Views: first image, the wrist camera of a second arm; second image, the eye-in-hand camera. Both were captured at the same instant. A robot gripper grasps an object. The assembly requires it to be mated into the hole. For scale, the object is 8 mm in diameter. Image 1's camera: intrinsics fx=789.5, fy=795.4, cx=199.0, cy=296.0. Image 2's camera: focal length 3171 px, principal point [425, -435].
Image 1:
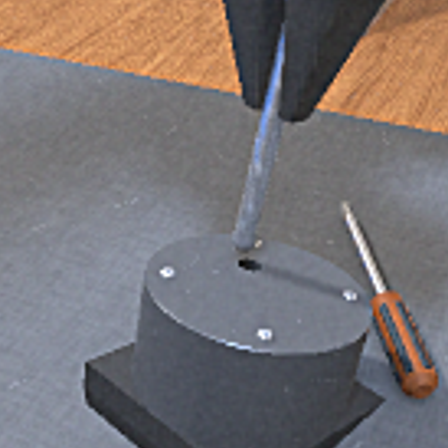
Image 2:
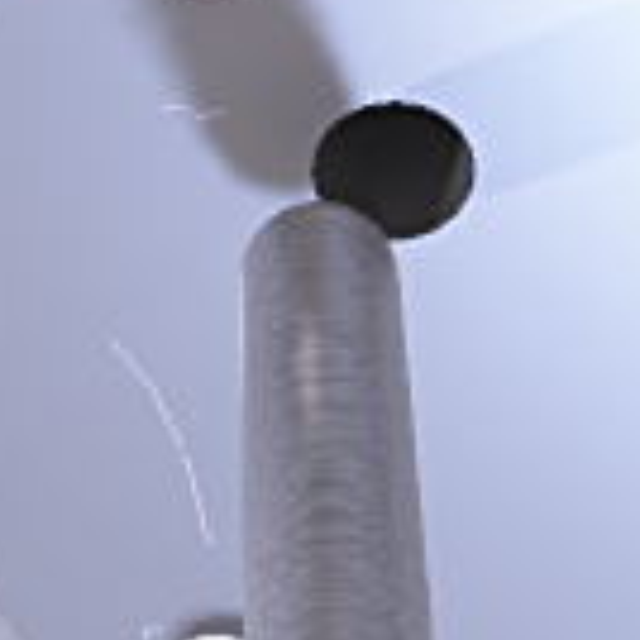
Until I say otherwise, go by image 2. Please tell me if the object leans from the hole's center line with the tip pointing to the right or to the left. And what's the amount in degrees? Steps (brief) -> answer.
Tip at [316, 238]
20 mm back along its center line: [330, 491]
If it were straight, that would be at [316, 496]
The difference has a component of 14.3 px to the right
At about 22.42 px/mm, that's 14.3 / 22.42 = 0.6 mm
Its back end leans asin(0.6 / 20) = 2° that way, so its tip points to the left
=> left, 2°

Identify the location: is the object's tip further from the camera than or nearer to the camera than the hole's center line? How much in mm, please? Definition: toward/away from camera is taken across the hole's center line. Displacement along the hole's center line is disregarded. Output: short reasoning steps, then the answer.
Image 2: tip at [316, 238], hole at [393, 171]
Image 1: tip at [241, 250], hole at [249, 265]
Let g be the gap along the axis, d the offset away from image 2's camera, and s the offset to the right in image 2
s ≈ -4.0 mm
In image 2 it looks 3.1 mm out along the axis: 0.55 g + 0.84 d + 0.02 s = 3.1
In image 1 it looks 4.5 mm out along the axis: 0.89 g - 0.37 d - 0.26 s = 4.5
Solving: g = 4.3 mm, d = 1.0 mm
=> further, 1.0 mm
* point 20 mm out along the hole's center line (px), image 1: [260, 213]
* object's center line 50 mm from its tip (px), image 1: [274, 112]
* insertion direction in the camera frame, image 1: [-0.15, 0.86, 0.49]
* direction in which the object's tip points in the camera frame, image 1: [-0.18, 0.84, 0.50]
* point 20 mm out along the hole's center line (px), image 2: [402, 414]
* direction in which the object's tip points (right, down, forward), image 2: [-0.06, -0.37, 0.93]
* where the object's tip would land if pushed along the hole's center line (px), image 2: [316, 190]
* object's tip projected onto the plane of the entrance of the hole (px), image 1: [239, 261]

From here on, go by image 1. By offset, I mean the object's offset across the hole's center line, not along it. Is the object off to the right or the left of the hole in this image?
The left
